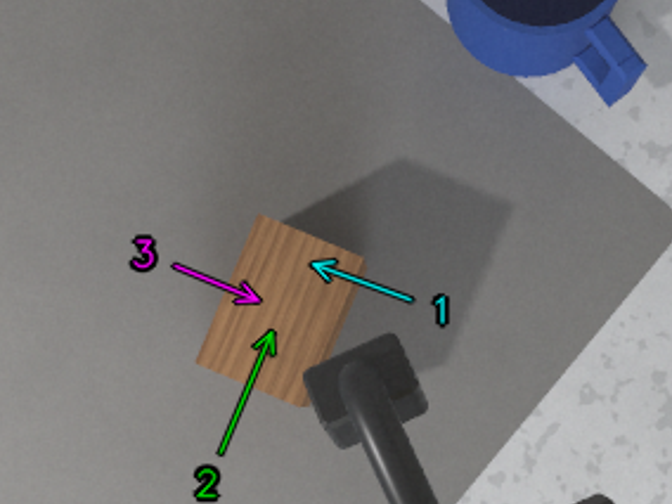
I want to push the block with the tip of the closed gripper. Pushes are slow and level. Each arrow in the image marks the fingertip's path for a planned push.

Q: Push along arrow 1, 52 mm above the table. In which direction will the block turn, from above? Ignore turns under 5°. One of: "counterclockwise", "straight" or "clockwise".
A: counterclockwise
